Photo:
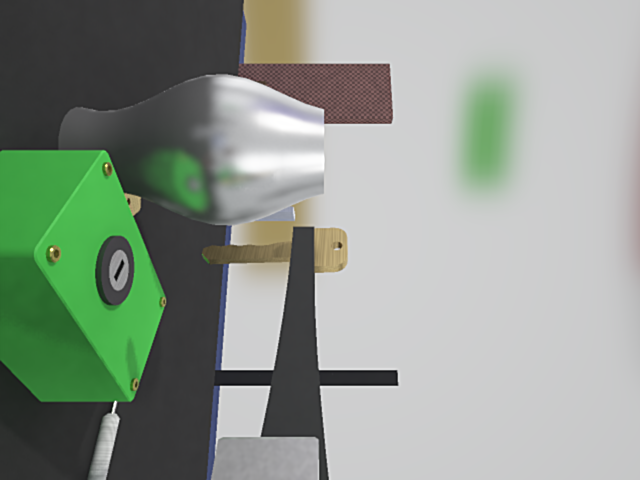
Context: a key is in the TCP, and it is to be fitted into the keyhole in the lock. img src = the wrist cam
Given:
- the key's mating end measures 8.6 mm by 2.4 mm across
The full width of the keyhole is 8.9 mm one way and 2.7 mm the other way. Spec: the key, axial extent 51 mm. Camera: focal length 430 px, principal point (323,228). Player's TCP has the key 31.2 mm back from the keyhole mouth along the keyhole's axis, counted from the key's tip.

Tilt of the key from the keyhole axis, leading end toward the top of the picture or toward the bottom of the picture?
down

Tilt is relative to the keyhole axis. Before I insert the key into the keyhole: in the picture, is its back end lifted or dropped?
Lifted

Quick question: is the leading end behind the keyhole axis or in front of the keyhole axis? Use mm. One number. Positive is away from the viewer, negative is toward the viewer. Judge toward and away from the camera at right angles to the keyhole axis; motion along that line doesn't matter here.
-3.0

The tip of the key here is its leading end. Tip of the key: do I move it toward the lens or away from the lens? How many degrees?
Toward the lens, 5°

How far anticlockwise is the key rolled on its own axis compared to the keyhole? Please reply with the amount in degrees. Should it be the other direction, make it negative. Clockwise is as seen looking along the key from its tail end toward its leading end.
0
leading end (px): (203,253)
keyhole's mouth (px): (119,270)
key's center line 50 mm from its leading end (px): (343,248)
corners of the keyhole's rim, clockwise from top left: (122,258), (124,263), (116,282), (113,277)
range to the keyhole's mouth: 17.3 cm
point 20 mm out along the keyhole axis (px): (174,270)
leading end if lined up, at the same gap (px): (205,270)
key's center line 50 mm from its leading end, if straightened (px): (343,253)
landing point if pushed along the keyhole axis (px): (115,253)
